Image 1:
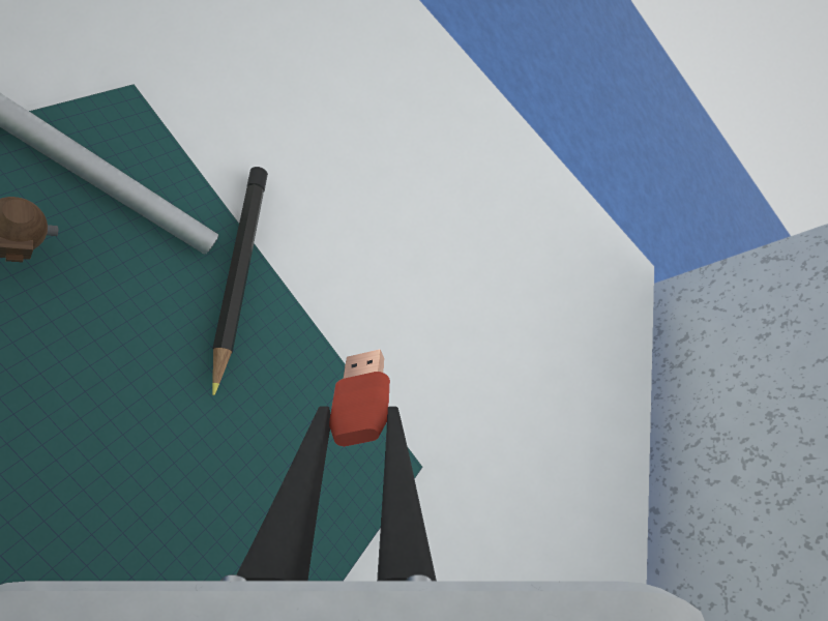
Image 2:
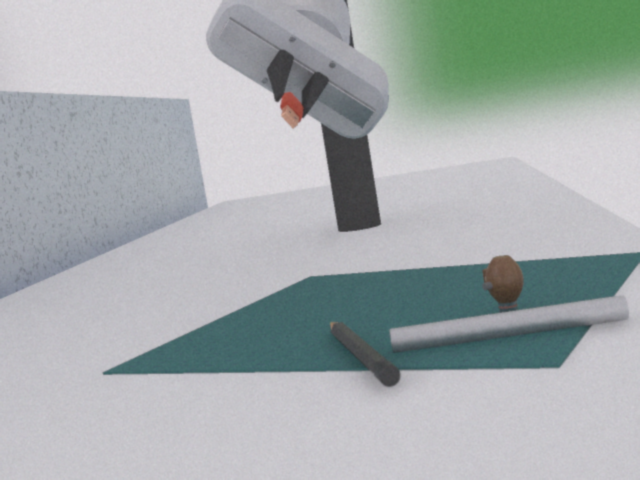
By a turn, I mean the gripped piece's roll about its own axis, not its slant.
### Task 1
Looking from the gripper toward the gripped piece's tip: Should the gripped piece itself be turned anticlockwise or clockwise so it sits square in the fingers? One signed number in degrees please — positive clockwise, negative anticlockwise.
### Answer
16

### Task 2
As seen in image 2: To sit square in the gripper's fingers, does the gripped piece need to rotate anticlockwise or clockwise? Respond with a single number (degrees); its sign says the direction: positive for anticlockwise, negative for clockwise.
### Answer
16

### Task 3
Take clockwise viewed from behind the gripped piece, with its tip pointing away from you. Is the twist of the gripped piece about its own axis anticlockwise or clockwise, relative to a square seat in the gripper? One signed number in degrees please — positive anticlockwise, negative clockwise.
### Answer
16
